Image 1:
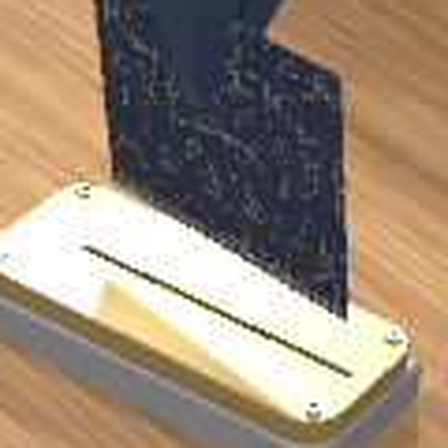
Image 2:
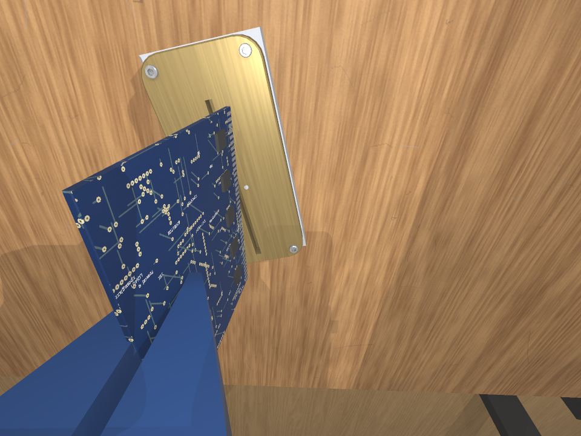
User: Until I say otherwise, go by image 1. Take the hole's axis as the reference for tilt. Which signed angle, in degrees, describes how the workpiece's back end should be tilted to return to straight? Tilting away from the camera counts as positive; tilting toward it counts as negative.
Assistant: +5.7°
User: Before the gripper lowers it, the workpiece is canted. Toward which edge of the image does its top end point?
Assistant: Left
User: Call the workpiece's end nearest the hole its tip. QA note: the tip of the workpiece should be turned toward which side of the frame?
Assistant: Left
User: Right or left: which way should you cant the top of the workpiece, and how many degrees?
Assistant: Right, 8.1 degrees
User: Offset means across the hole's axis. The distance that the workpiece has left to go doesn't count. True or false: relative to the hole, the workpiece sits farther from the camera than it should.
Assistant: True
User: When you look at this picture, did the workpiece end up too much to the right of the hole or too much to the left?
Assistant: right
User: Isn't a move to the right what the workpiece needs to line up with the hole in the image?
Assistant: No
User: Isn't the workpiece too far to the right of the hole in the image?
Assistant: Yes
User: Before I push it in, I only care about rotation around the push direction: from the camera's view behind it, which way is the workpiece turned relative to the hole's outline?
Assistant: Clockwise
